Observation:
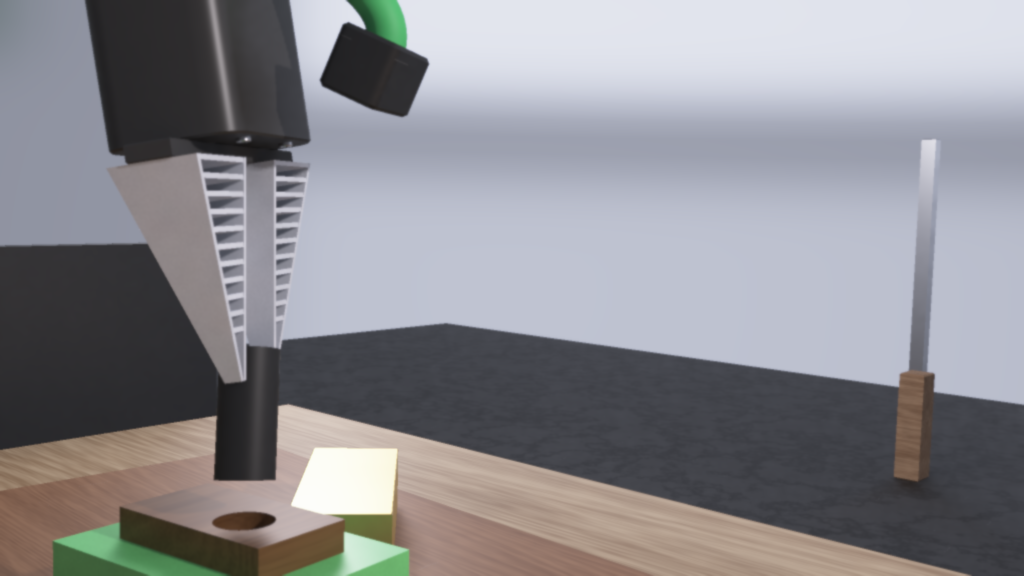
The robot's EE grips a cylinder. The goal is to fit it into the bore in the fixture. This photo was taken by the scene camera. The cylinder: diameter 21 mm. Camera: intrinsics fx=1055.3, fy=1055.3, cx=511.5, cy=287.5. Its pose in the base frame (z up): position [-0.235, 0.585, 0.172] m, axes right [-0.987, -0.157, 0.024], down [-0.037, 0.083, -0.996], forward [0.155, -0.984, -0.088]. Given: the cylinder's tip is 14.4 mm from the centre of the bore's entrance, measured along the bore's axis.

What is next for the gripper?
Tilt the cylinder's top 2.2° left and 13.9° towards the camera, pivoting on its tip. Then guide it straight in.

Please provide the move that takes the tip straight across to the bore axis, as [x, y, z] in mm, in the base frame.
[0.2, 0.0, 0.0]

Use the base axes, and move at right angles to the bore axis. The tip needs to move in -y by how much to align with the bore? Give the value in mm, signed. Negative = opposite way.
0.0

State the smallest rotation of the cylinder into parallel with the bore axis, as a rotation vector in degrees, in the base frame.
[-14, -3, 0]
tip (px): [244, 480]
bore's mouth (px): [244, 520]
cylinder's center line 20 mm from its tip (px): [247, 422]
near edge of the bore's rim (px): [244, 530]
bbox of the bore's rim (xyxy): [211, 511, 276, 530]
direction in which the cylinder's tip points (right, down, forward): [0.00, 0.99, -0.16]
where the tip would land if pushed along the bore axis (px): [244, 520]
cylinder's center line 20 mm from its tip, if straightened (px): [245, 423]
